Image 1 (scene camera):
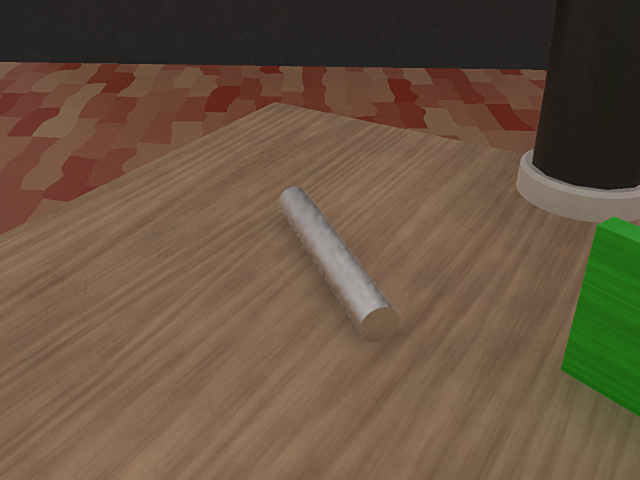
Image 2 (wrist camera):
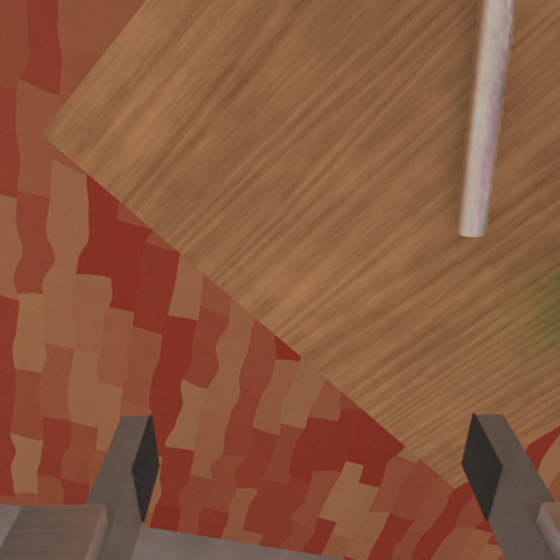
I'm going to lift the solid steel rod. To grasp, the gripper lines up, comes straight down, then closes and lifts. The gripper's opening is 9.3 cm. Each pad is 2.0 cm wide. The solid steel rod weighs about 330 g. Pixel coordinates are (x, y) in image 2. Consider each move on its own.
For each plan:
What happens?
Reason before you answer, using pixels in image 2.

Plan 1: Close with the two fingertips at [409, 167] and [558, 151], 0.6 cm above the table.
Way in: clear.
The fingers overlap it by 1.4 cm from their tips.
Width at the pads: 1.9 cm
Once gripped, the pads press on it head-on.
Weight: about 330 g
Center of mass: [483, 125], 2.2 cm horizontally from the middle of where it's gripped
The pads can hold that.
Answer: It's held firmly, and lifts cleanly.

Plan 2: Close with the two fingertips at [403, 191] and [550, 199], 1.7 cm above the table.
Way in: clear.
The fingers overlap it by 0.3 cm from their tips.
They meet a corner or a slope.
That's too steep for friction to hold.
Answer: It slips out of the fingers as they lift.

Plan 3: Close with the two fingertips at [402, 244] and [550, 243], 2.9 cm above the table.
Way in: clear.
Between the pads: nothing. They close 0.9 cm short of it.
Answer: The fingers miss it, and close on air.

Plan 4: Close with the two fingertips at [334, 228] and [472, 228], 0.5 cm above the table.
Way in: a finger hits the solid steel rod at [480, 235].
Answer: A finger hits the solid steel rod on the way in.

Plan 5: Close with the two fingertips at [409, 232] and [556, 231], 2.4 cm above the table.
Way in: clear.
Between the pads: nothing. They close 0.4 cm short of it.
Answer: The fingers miss it, and close on air.
